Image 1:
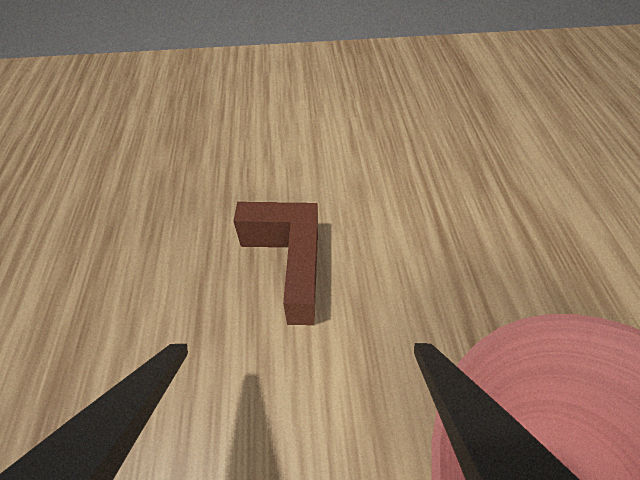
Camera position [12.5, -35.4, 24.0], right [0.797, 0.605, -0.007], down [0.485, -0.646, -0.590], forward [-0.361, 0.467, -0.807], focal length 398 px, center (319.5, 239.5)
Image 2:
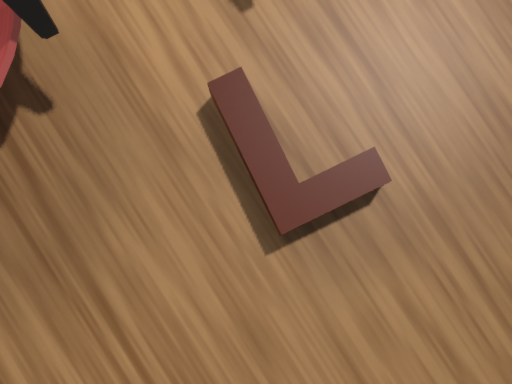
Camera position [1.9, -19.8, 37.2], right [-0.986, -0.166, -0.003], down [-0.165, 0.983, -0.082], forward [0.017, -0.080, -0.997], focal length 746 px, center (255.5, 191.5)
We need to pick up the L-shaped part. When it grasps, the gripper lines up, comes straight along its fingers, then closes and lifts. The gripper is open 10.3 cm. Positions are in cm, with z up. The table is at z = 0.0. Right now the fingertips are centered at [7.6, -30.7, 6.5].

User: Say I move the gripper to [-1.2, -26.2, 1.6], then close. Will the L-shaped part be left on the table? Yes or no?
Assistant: No

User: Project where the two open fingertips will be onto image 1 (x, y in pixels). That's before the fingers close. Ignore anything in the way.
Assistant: [169, 249] and [319, 248]

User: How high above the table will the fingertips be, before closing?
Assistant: 1.6 cm
